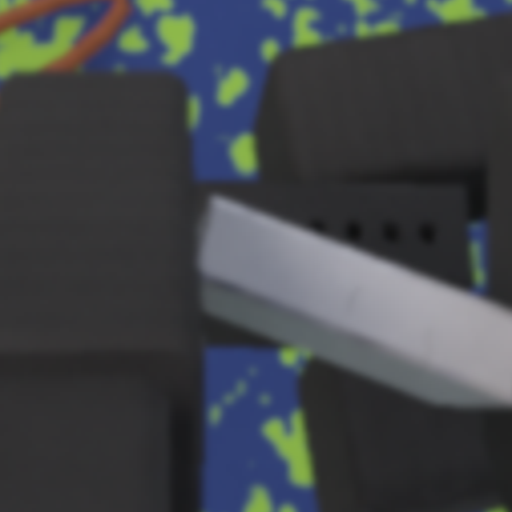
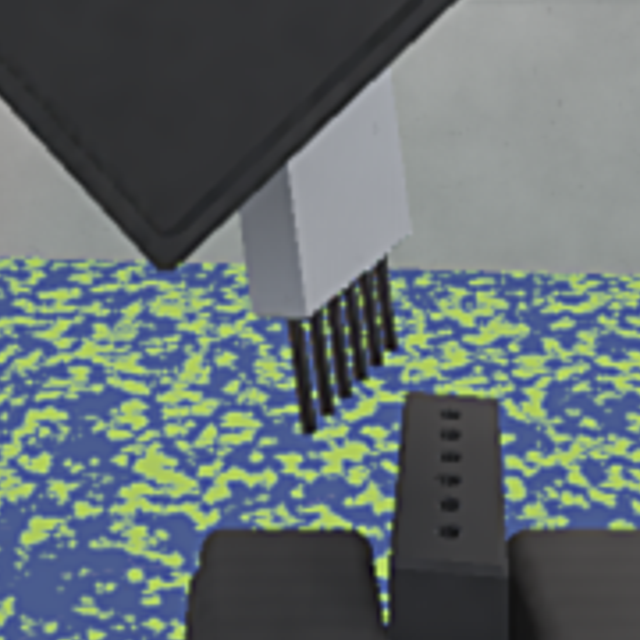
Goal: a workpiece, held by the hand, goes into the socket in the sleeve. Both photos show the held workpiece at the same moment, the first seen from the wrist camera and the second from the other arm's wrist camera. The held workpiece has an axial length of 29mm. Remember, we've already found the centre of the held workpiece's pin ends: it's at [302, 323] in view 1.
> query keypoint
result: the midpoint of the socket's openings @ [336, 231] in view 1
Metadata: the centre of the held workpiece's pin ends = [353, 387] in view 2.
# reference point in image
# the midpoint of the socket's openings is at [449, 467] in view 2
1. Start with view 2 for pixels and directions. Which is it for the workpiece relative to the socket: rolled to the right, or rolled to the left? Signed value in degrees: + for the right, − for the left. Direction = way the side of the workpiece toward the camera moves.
-18
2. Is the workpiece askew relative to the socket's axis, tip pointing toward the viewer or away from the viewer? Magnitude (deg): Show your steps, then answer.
If it were straight, the workpiece would be seen about 64° from end-on
It's seen about 69° from end-on
Its back end leans 69 - 64 = 5° away from the viewer, so its tip points toward the viewer
So: toward, 5°
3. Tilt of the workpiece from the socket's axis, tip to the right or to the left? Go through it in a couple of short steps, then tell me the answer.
Tip at [353, 387]
10 mm back along its center line: [332, 225]
If it were straight, that would be at [352, 229]
The difference has a component of 20.7 px to the left
At about 16.32 px/mm, that's 20.7 / 16.32 = 1.3 mm
Its back end leans asin(1.3 / 10) = 7° that way, so its tip points to the right
So: right
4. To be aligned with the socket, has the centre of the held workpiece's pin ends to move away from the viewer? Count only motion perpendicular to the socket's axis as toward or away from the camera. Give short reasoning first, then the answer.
View 2: tip at [353, 387], socket at [449, 467]
View 1: tip at [302, 323], socket at [336, 231]
Let g be the gap along the axis, d the offset away from view 2's camera, and s the offset to the right in view 2
s ≈ -5.7 mm
In view 2 it looks 4.1 mm out along the axis: 0.88 g + 0.48 d + 0.02 s = 4.1
In view 1 it looks -5.4 mm out along the axis: 0.29 g - 0.69 d + 0.67 s = -5.4
Solving: g = 2.9 mm, d = 3.5 mm
So: no
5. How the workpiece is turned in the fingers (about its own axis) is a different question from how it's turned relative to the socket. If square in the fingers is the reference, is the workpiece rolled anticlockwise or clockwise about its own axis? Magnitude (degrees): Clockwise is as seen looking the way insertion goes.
clockwise, 19°
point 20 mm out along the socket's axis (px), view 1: [401, 147]
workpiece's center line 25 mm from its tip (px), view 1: [351, 301]
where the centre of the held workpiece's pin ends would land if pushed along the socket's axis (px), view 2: [353, 432]
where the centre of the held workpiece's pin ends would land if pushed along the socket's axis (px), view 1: [294, 331]
